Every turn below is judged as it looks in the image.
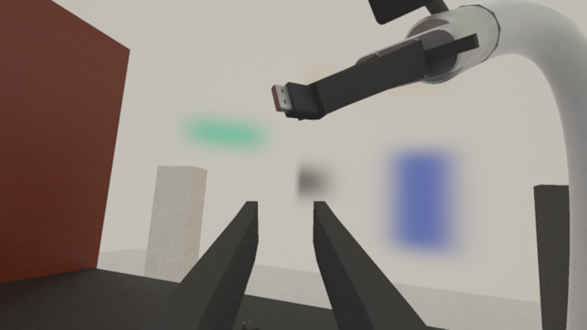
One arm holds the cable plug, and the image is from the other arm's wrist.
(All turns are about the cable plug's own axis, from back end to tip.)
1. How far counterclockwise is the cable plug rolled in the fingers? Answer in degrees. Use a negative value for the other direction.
19

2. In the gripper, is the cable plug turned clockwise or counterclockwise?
Counterclockwise
